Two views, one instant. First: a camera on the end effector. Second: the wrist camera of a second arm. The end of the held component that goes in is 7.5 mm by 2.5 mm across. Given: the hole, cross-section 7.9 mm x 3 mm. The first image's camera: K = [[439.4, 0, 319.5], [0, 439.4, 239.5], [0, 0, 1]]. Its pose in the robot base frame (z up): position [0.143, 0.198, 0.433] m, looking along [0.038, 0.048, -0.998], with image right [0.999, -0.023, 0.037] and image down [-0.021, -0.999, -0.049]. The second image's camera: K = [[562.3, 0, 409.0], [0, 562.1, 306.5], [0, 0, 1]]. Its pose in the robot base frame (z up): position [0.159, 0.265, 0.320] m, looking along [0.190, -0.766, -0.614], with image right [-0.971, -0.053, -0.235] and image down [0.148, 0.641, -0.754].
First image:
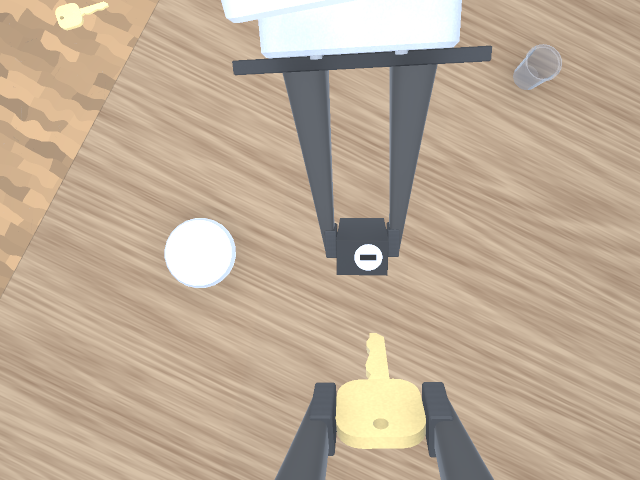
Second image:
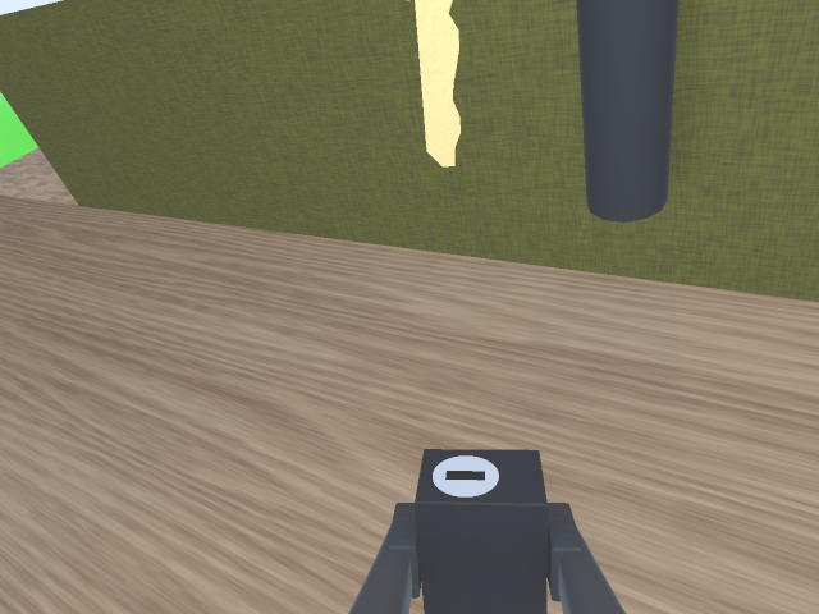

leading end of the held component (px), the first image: (372, 336)
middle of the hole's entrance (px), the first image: (368, 257)
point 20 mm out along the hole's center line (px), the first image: (369, 272)
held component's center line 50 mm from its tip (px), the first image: (382, 440)
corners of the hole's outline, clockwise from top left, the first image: (360, 254), (376, 254), (376, 260), (360, 260)
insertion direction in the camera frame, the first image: [0.09, -0.30, 0.95]
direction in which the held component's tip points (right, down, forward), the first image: [0.07, -0.31, 0.95]
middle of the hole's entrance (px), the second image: (465, 475)
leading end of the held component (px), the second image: (448, 166)
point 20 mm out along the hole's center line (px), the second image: (460, 387)
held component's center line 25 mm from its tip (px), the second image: (438, 12)
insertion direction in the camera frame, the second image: [0.08, 0.94, 0.34]
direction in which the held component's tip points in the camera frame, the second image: [0.09, 0.94, 0.32]
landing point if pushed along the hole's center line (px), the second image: (463, 451)
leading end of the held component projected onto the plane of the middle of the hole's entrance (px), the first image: (369, 273)
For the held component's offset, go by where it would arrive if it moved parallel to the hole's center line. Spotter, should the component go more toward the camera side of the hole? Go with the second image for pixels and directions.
Yes
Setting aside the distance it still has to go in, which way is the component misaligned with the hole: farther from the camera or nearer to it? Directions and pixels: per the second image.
Farther
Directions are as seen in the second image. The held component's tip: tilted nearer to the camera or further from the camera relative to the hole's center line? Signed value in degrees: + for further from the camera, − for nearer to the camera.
-1
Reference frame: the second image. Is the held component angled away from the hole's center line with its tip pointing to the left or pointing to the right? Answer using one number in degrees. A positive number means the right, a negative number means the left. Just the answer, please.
1
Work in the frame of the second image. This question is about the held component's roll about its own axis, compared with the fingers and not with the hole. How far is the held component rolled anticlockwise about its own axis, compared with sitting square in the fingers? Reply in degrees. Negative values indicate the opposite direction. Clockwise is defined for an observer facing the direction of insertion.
0
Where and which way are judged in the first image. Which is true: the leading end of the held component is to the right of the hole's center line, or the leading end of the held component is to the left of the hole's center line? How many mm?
right, 0.1 mm
